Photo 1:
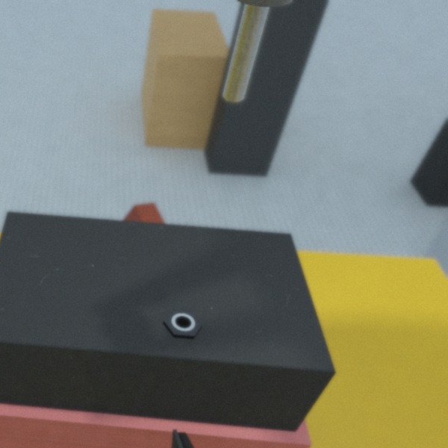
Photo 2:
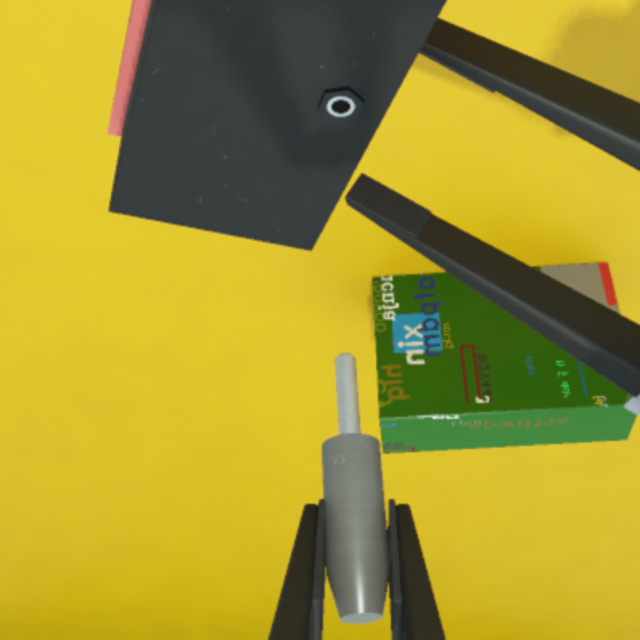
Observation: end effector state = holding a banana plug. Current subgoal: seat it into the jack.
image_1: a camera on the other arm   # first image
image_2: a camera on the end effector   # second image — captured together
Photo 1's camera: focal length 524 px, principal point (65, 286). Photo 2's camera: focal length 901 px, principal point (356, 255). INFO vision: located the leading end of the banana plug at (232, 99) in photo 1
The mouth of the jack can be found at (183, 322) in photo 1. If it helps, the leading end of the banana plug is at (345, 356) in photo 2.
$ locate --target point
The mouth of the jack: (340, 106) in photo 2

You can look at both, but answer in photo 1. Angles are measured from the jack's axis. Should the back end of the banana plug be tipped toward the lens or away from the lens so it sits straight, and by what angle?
Away from the lens, 2°

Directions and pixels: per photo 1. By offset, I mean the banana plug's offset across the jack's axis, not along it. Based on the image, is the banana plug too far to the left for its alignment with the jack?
Yes

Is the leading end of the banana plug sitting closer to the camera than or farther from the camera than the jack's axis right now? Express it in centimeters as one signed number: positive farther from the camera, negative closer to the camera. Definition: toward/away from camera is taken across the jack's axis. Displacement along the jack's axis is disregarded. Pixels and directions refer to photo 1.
-0.12

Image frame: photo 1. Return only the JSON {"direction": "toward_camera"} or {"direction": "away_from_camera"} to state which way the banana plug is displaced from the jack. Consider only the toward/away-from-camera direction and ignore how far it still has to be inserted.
{"direction": "toward_camera"}

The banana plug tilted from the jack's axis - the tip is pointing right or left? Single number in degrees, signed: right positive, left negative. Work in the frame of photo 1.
0
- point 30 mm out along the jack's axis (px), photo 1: (207, 239)
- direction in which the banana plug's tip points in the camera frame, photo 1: [-0.01, 0.67, 0.74]
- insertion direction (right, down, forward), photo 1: [-0.03, 0.70, 0.72]
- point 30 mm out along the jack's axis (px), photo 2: (343, 207)
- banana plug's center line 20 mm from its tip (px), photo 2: (351, 455)
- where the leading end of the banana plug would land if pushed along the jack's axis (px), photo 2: (339, 115)
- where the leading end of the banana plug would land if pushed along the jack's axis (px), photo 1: (173, 322)
